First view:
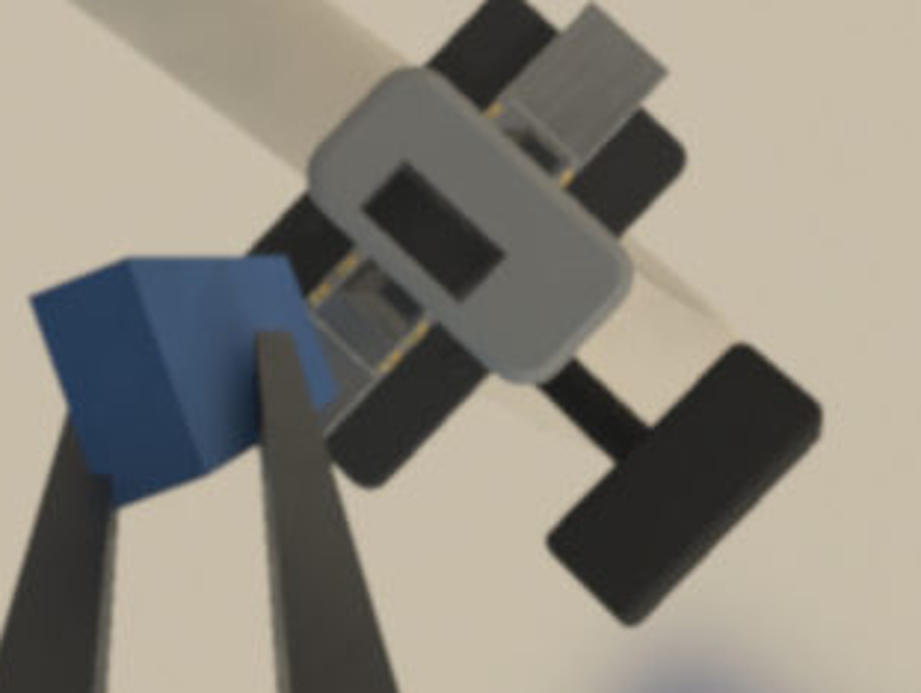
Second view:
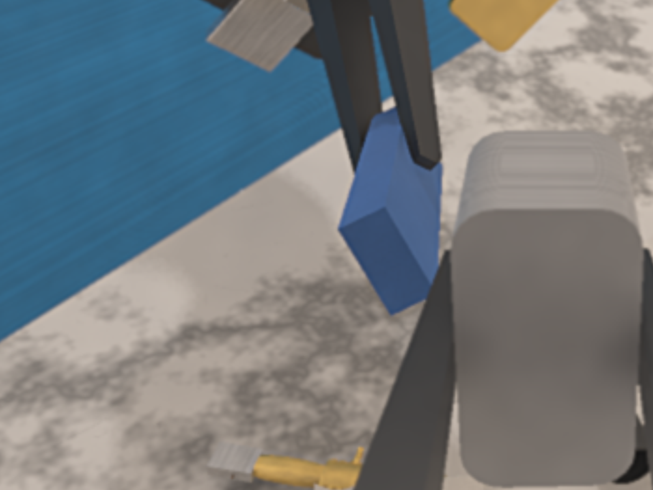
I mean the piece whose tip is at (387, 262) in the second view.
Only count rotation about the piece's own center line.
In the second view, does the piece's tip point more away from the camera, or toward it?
toward
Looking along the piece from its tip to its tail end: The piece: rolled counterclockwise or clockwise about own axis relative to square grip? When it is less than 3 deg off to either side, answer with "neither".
clockwise
